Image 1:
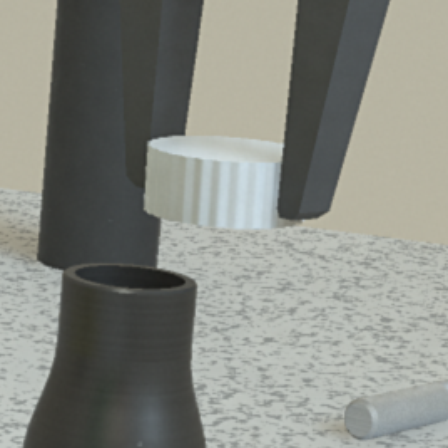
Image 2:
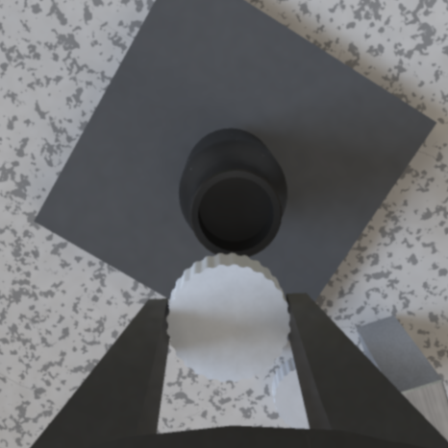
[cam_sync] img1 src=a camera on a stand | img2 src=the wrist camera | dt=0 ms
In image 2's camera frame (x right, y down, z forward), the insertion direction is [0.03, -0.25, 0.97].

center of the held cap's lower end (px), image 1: (224, 213)
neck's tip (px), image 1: (130, 277)
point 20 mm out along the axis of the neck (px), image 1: (139, 165)
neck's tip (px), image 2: (235, 214)
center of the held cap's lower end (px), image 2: (227, 309)
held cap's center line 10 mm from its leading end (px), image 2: (228, 321)
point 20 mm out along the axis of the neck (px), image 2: (238, 231)
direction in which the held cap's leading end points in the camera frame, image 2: [0.02, -0.23, 0.97]
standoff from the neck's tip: 10 mm
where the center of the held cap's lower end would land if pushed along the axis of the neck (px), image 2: (226, 297)
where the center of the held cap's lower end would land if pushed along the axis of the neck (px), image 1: (219, 267)
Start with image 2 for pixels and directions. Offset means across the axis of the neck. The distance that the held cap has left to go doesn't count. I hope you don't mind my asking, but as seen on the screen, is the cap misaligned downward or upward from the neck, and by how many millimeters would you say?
Downward, 22 mm
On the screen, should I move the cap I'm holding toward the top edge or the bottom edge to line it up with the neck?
top
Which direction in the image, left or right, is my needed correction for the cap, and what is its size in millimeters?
Right, 2 mm
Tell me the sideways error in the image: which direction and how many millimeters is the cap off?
Left, 2 mm
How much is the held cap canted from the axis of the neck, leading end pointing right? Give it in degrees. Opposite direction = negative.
-1
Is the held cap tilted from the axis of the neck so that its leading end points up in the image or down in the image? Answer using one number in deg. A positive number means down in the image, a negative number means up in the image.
1
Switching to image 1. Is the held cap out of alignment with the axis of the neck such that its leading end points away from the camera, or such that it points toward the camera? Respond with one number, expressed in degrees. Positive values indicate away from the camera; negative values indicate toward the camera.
0
